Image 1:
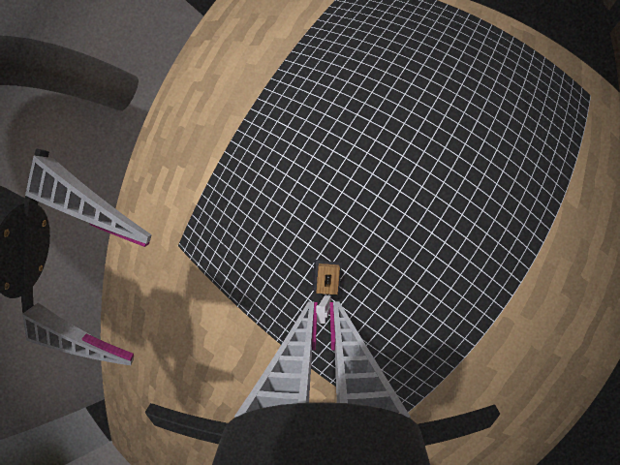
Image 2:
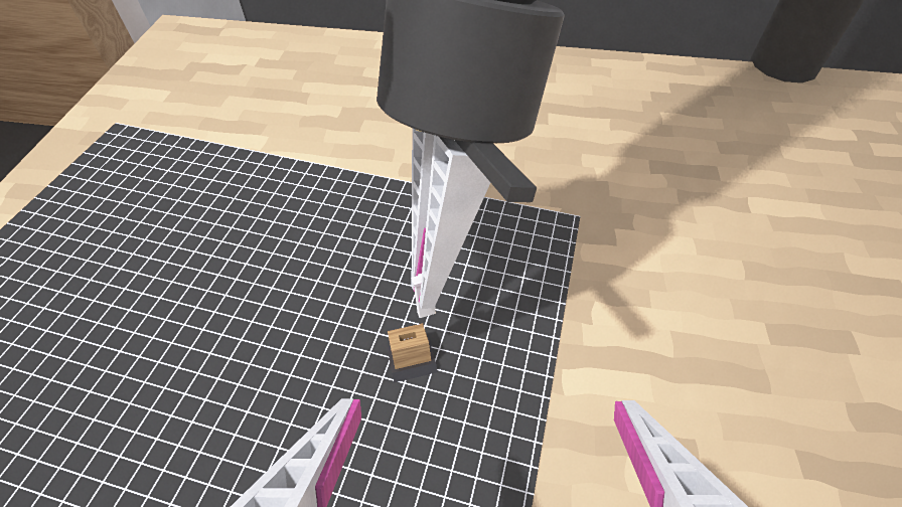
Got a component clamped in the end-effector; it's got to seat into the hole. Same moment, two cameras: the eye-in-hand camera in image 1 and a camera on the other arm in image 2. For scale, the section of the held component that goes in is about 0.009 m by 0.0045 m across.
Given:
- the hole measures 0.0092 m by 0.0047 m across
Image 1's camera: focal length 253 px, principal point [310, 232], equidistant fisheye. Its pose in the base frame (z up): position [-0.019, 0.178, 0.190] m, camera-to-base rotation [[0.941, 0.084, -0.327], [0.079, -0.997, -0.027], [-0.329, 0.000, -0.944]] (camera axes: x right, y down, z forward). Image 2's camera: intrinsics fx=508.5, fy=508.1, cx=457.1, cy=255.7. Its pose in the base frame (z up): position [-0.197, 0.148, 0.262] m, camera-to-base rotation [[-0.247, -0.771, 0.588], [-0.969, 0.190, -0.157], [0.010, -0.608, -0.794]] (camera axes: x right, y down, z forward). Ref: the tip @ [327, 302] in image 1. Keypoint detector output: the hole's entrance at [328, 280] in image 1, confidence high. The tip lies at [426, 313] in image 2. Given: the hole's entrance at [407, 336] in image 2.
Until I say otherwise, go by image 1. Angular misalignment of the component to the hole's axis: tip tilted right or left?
Right
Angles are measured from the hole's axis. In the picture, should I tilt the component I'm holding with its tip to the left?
Yes
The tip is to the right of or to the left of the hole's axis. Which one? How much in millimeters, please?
Left, 0.3 mm
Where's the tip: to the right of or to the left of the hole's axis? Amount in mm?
Left, 0.3 mm
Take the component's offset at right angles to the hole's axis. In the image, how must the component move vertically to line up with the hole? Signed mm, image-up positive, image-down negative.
+11.9 mm
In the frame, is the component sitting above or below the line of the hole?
Below
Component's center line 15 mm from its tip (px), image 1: [324, 308]
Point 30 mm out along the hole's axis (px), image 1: [328, 291]
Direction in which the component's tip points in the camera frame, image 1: [0.21, -0.01, 0.98]
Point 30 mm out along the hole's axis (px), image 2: [400, 294]
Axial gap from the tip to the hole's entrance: 13.4 mm
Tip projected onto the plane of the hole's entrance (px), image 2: [429, 330]
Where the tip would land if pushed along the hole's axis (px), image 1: [327, 296]
